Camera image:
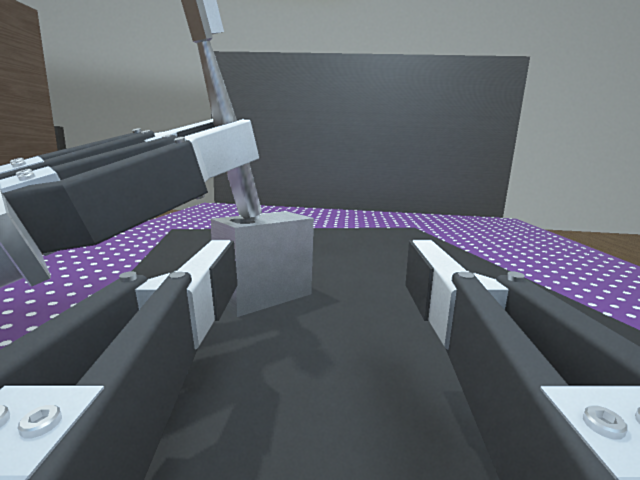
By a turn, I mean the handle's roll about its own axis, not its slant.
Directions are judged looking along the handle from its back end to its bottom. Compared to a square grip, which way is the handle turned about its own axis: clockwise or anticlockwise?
Anticlockwise
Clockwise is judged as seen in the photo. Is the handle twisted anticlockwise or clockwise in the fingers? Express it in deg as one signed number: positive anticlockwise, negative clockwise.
12.1
